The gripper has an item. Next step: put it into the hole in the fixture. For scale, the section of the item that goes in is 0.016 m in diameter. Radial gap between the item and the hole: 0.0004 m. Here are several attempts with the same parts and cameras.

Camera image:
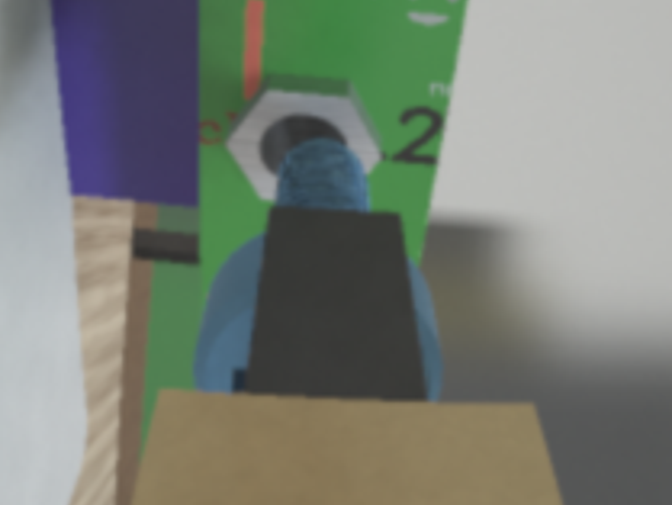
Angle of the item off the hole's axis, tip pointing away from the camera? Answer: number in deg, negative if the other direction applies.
13.9
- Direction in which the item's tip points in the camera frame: [0.00, -0.36, 0.93]

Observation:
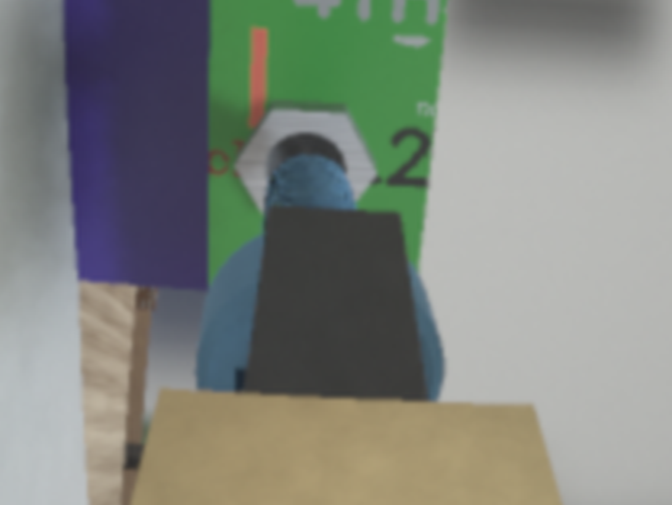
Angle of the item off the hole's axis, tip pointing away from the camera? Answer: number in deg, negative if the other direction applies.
3.6
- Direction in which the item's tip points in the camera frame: [-0.05, -0.30, 0.95]

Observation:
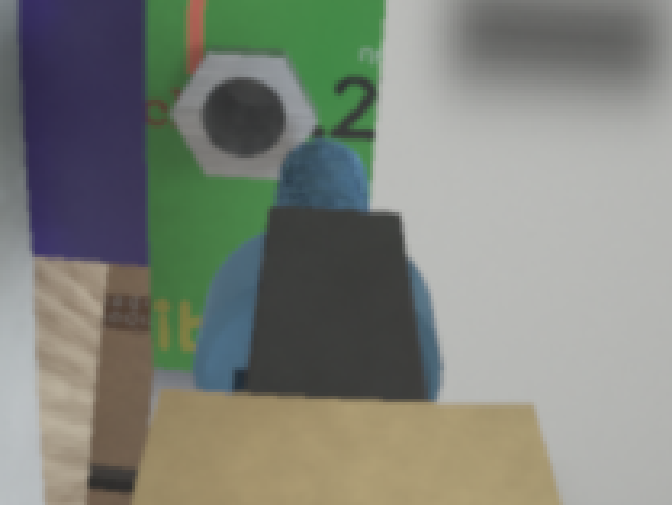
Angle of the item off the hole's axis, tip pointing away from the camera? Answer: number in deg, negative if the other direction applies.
-1.8
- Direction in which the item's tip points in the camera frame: [0.00, -0.36, 0.93]
